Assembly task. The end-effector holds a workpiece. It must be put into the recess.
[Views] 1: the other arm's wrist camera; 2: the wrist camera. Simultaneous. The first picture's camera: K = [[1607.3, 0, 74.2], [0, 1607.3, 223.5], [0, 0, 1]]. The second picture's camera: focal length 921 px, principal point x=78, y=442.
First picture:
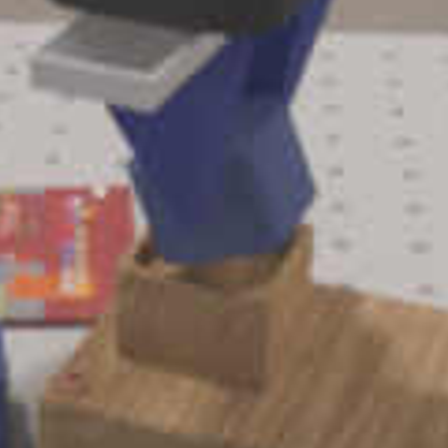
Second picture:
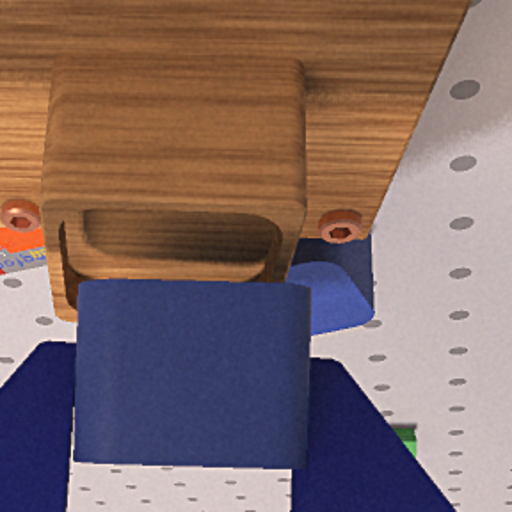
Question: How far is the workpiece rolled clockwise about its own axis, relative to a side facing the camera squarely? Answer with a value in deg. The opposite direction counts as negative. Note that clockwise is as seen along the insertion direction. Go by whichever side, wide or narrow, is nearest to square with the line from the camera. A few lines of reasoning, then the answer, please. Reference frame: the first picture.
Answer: Across its leading end, its midline runs from x=179, y=233 to x=302, y=218
Square to the camera, that would run from x=174, y=249 to x=306, y=202
So it's rolled about 30° clockwise
Final answer: 30
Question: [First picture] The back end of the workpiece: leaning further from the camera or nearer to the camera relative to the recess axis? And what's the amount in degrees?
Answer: Further, 6 deg
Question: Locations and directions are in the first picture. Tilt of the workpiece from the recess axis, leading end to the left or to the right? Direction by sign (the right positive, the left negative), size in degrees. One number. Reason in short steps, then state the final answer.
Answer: Leading end at x=239, y=226
10 mm back along its center line: x=223, y=181
If it were straight, that would be at x=241, y=180
The difference has a component of 18.3 px to the left
At about 5.27 px/mm, that's 18.3 / 5.27 = 3.5 mm
Its back end leans asin(3.5 / 10) = 20° that way, so its leading end points to the right
Final answer: 20
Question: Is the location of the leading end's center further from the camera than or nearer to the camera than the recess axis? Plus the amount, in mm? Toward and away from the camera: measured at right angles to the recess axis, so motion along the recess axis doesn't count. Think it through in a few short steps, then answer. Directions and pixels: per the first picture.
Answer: The first picture: leading end at x=239, y=226, recess at x=217, y=244
The second picture: leading end at x=187, y=297, recess at x=166, y=271
Let g be the gap along the axis, d the offset away from the first picture's camera, and s the offset to the right in the first picture
s ≈ 4.3 mm
In the first picture it looks 3.7 mm out along the axis: 0.86 g + 0.51 d = 3.7
In the second picture it looks 2.7 mm across the axis (right is positive): -0.96 d - 0.29 s = 2.7
Solving: g = 6.7 mm, d = -4.1 mm
Final answer: Nearer, 4.1 mm
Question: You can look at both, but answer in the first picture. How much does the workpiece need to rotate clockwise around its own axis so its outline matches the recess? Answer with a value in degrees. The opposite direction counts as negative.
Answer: -3
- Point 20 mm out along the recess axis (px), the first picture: x=220, y=155
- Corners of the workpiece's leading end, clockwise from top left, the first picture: x=205, y=201, x=325, y=185, x=278, y=254, x=152, y=268
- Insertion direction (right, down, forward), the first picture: [0.01, 0.87, 0.50]
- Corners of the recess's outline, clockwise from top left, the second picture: x=55, y=207, x=290, y=214, x=257, y=324, x=68, y=316
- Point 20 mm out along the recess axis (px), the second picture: x=160, y=411
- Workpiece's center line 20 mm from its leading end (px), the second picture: x=182, y=458
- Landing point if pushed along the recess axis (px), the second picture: x=188, y=250
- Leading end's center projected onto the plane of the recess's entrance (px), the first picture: x=238, y=256
